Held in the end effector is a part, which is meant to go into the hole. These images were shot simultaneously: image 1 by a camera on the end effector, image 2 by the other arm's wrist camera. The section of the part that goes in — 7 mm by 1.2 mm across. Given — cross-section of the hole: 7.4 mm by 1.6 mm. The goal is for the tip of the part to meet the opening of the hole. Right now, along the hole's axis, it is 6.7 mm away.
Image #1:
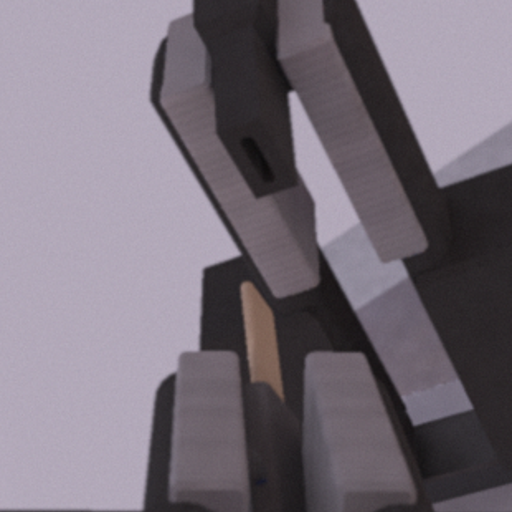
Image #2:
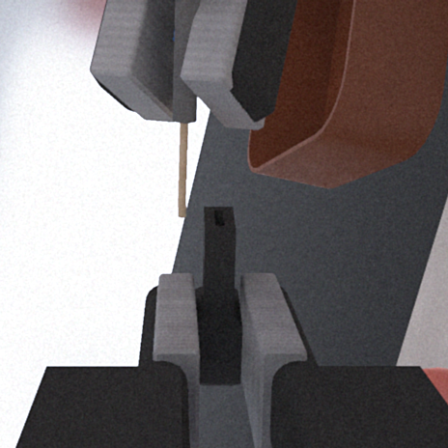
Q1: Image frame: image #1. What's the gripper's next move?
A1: Tilt the part's rear end 2° left, pivoting on its tip. Shift the part 1.3 mm right and 14.7 mm towards the camera. Then guide it straight in.
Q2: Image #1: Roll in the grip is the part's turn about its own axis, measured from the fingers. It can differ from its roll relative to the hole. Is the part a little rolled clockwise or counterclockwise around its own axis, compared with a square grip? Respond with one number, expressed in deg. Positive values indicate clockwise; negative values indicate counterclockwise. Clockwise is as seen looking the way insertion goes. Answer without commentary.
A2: -26
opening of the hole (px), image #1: (258, 160)
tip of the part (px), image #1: (256, 299)
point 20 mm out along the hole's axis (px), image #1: (269, 305)
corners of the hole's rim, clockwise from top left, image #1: (237, 139), (251, 134), (277, 179), (264, 184)
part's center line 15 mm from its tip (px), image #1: (270, 411)
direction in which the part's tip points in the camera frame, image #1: [-0.07, -0.77, 0.63]
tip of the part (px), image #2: (181, 209)
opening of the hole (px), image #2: (219, 217)
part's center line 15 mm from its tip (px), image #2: (184, 108)
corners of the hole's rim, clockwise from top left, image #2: (213, 210), (223, 210), (225, 226), (215, 226)
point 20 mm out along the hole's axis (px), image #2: (221, 98)
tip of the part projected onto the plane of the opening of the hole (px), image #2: (181, 250)
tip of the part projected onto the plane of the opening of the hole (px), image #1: (253, 254)
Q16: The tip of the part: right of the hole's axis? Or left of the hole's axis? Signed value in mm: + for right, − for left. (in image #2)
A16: -5.9
